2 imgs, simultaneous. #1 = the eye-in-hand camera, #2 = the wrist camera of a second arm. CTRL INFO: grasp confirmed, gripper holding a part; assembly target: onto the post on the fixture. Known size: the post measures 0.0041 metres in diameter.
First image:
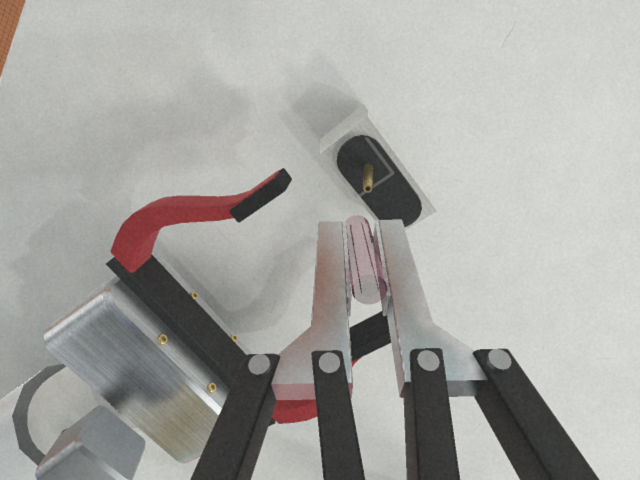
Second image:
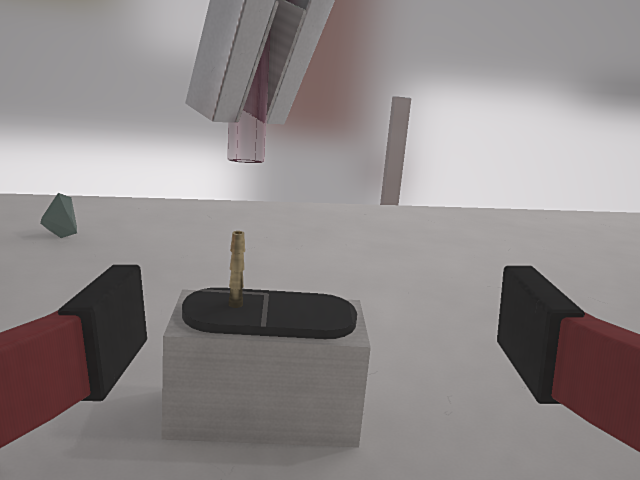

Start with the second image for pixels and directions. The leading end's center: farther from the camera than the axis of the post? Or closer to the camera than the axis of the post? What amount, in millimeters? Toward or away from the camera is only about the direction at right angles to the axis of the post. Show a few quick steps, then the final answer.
The second image: leading end at (245, 161), post at (238, 232)
The first image: leading end at (356, 226), post at (367, 188)
Let g be the gap along the axis, d the offset away from the second image's camera, and s the offset to the right in the second image
s ≈ 1.2 mm
In the second image it looks 17.4 mm out along the axis: 0.93 g + 0.38 d = 17.4
In the first image it looks 13.0 mm out along the axis: 0.41 g - 0.6 d + 0.69 s = 13.0
Solving: g = 21.1 mm, d = -5.9 mm
=> 5.9 mm closer
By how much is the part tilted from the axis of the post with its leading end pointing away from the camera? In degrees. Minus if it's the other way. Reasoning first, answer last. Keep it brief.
If it were straight, the part would be seen about 75° from end-on
It's seen about 84° from end-on
Its tail end leans 84 - 75 = 9° farther from the camera, so its leading end points closer to the camera
=> -9
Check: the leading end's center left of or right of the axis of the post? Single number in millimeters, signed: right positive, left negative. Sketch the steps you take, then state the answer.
Leading end at (245, 161), post at (238, 232)
Gap along the axis ≈ 21.2 mm
Pushed straight on, it lands at (242, 241)
Its miss has a component of 4.6 px right
Scale that way ≈ 3.87 px/mm
Offset = 4.6 / 3.87 = 1.2 mm
=> 1.2
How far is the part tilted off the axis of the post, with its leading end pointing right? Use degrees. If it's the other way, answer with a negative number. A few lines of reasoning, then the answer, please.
Leading end at (245, 161)
10 mm back along its center line: (247, 118)
If it were straight, that would be at (247, 119)
The difference has a component of 0.0 px left
At about 4.28 px/mm, that's 0.0 / 4.28 = 0.0 mm
Its tail end leans asin(0.0 / 10) = 0° that way
=> 0
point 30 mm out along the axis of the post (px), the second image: (242, 119)
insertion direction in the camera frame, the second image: [-0.09, 0.92, 0.38]
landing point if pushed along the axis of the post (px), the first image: (358, 199)
